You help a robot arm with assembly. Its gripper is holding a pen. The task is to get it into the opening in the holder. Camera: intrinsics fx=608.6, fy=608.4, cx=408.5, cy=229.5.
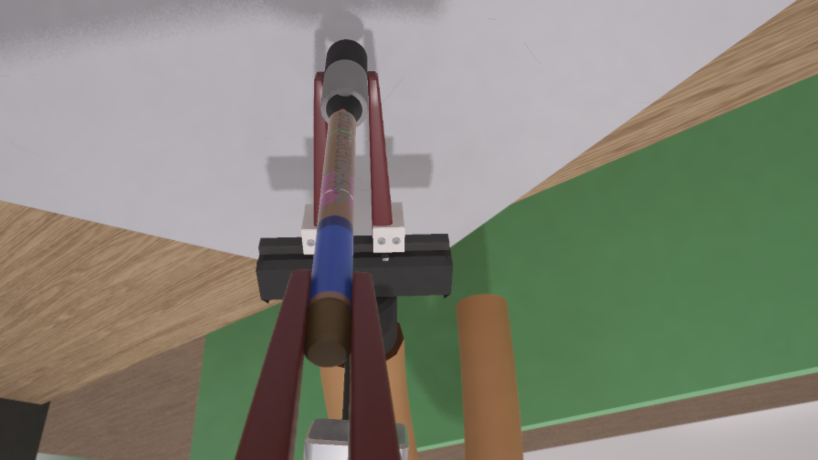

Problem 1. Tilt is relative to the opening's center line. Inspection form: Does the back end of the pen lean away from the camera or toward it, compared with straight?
The back end leans 5° toward the camera.

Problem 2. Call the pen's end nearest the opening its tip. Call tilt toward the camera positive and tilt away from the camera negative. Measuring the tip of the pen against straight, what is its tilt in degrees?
-5°

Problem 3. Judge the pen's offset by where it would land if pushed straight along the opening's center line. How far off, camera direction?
4 mm too close to the camera.

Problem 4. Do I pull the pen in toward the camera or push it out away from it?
Push it out away from the camera, 4 mm.
